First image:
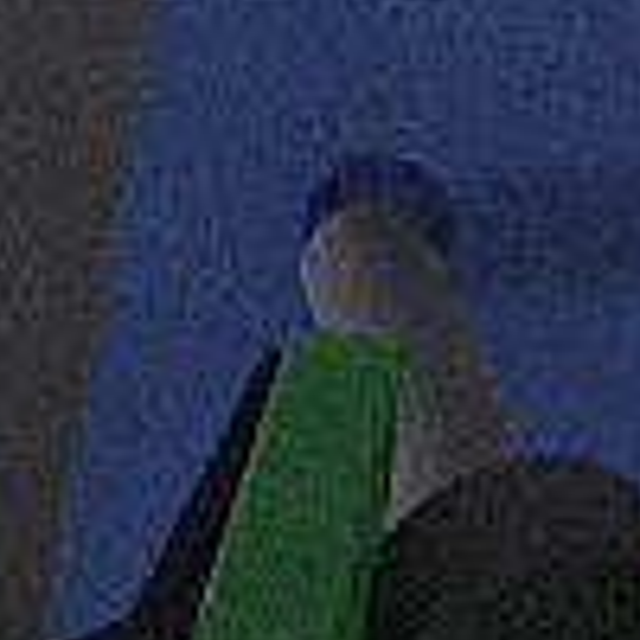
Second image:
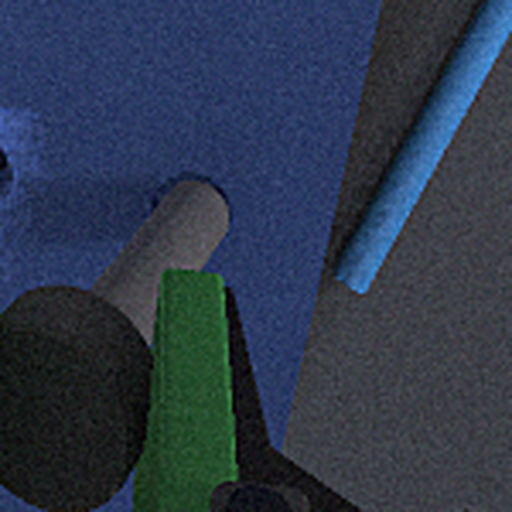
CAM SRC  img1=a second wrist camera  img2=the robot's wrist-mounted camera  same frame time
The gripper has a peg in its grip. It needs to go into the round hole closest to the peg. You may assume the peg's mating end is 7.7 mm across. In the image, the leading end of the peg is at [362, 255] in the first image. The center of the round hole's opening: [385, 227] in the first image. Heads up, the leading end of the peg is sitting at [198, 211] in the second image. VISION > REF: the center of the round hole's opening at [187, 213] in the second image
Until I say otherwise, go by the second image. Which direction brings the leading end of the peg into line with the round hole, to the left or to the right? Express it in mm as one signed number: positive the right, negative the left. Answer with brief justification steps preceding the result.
Tip at [198, 211], round hole at [187, 213]
Gap along the axis ≈ 1.4 mm
Pushed straight in, it lands at [198, 204]
Its miss has a component of 10.9 px to the right
Scale that way ≈ 8.69 px/mm
Offset = 10.9 / 8.69 = 1.3 mm
=> -1.3

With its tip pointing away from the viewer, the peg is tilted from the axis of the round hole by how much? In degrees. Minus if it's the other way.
3

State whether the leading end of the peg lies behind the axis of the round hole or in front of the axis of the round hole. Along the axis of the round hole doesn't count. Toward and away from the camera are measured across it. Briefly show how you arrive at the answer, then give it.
The second image: tip at [198, 211], round hole at [187, 213]
The first image: tip at [362, 255], round hole at [385, 227]
Let g be the gap along the axis, d the offset away from the second image's camera, and s the offset to the right in the second image
s ≈ 1.3 mm
In the second image it looks -0.2 mm out along the axis: 0.5 g + 0.87 d - 0.01 s = -0.2
In the first image it looks 1.8 mm out along the axis: 0.5 g - 0.83 d + 0.26 s = 1.8
Solving: g = 1.3 mm, d = -1.0 mm
=> in front

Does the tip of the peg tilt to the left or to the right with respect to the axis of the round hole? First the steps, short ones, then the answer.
Tip at [198, 211]
30 mm back along its center line: [87, 359]
If it were straight, that would be at [205, 387]
The difference has a component of 117.6 px to the left
At about 10.89 px/mm, that's 117.6 / 10.89 = 10.8 mm
Its rear end leans asin(10.8 / 30) = 21° that way, so its tip points to the right
=> right
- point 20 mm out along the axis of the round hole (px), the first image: [331, 421]
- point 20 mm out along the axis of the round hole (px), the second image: [190, 320]
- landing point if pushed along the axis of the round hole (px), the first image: [366, 243]
